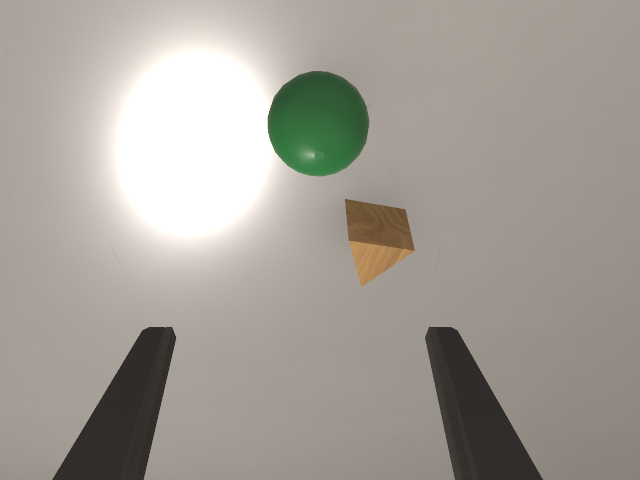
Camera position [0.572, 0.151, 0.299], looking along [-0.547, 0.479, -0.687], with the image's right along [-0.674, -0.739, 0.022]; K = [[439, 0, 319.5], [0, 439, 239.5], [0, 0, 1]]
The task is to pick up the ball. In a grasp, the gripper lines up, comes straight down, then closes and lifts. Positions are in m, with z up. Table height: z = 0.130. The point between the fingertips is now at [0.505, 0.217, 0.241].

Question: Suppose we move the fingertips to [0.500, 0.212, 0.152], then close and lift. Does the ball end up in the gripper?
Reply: Yes.
